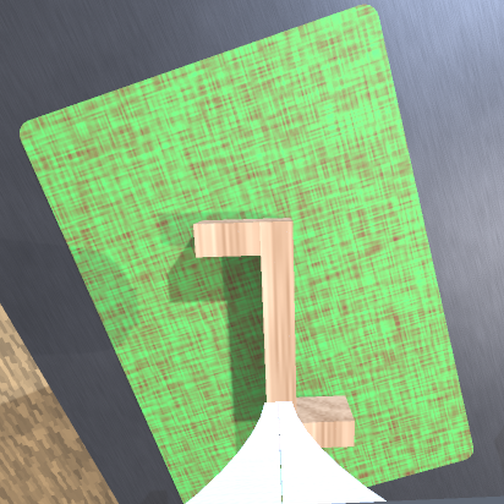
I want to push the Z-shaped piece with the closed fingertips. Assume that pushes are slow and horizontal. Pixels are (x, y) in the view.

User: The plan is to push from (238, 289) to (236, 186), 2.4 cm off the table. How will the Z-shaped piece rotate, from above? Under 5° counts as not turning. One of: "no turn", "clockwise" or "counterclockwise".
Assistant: clockwise
